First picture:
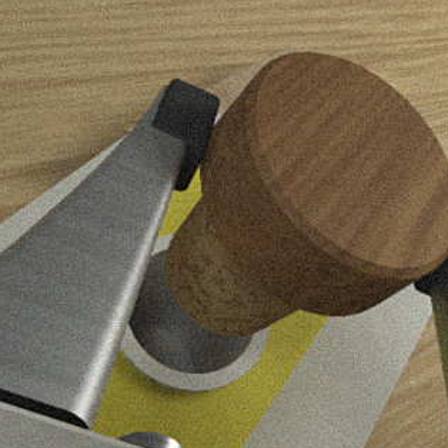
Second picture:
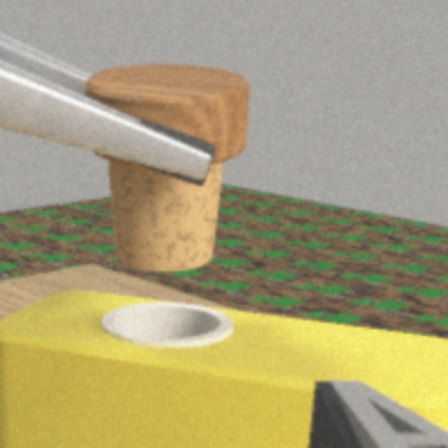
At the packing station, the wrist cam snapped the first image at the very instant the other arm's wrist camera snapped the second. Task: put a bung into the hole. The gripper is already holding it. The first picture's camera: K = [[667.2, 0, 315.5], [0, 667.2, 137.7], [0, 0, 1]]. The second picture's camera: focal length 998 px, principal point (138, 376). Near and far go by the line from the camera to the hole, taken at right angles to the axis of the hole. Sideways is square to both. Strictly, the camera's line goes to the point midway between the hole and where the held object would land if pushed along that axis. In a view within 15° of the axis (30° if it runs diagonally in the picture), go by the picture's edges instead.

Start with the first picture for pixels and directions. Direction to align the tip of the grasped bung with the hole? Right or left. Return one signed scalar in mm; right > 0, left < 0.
-1.2
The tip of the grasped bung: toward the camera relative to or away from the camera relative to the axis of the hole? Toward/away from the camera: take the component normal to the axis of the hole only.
toward
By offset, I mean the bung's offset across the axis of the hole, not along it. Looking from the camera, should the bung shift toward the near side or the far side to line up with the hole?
Far side
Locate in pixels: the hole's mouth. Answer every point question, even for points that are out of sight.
(193, 306)
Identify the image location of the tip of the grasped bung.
(227, 272)
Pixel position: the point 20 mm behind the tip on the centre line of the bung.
(288, 218)
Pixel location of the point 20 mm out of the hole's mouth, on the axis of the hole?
(230, 256)
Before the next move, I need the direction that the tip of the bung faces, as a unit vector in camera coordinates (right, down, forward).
[-0.55, 0.54, 0.64]
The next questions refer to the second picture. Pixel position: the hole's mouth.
(167, 321)
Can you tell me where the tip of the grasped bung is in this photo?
(163, 253)
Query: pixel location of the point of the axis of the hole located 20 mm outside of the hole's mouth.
(169, 238)
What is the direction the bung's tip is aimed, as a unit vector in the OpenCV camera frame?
[-0.01, 0.88, 0.47]
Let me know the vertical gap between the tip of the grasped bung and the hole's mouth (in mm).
16.8
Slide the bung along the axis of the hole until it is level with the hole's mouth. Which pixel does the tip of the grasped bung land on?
(162, 322)
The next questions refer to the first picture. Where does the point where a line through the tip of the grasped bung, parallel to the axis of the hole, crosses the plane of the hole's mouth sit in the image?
(196, 313)
